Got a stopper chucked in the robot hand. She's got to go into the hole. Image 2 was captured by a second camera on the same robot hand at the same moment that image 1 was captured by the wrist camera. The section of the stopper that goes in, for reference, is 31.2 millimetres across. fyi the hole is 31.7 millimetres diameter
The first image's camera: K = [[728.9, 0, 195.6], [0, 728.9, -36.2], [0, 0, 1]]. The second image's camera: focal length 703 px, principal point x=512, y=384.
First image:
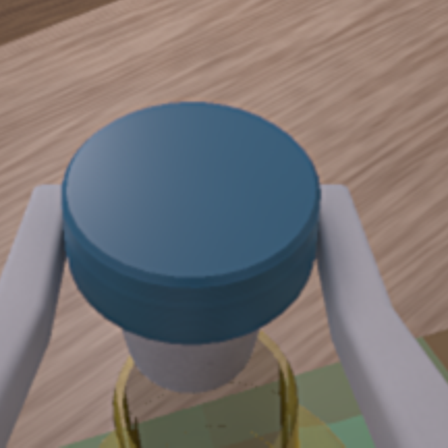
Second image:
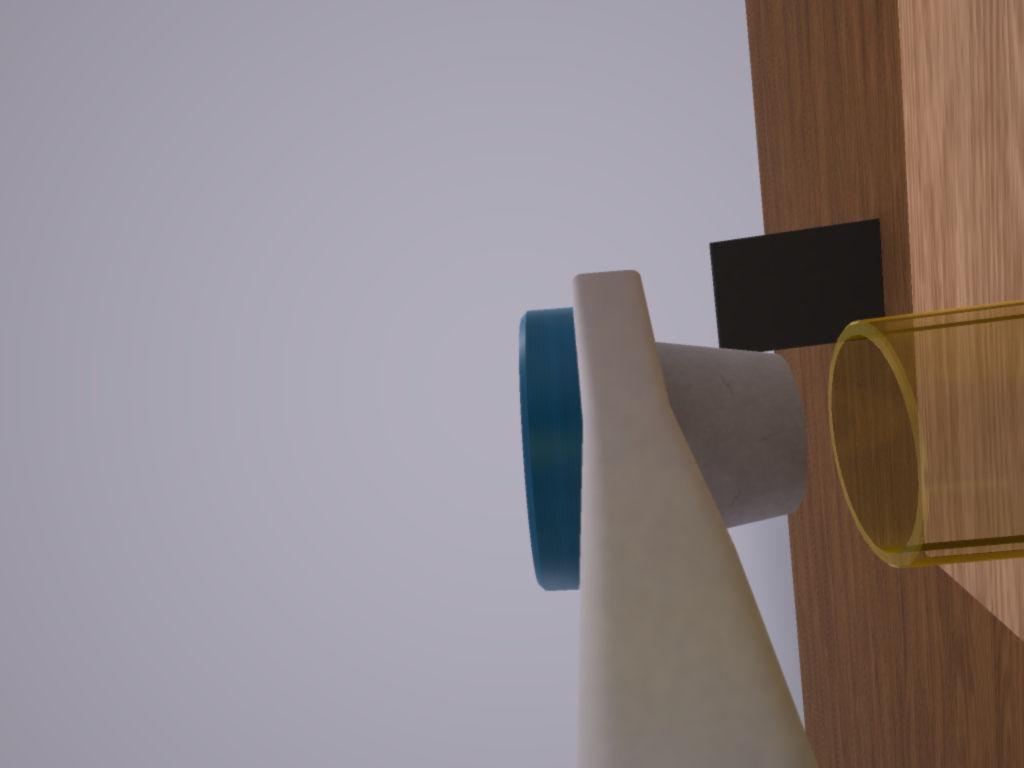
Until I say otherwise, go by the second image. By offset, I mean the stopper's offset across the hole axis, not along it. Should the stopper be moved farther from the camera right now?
No

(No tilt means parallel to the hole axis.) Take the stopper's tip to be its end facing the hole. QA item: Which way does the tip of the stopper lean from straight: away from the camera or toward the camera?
The tip leans 3.5° away from the camera.

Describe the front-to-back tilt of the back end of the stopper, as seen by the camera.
Leaning toward the camera

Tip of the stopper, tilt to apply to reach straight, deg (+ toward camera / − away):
3.5°

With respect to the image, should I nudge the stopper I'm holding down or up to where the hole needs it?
down

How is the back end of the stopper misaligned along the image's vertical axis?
Tilted up

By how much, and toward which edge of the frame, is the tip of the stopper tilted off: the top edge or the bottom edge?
2.6° toward the bottom edge

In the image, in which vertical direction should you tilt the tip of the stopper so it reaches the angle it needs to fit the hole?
Up
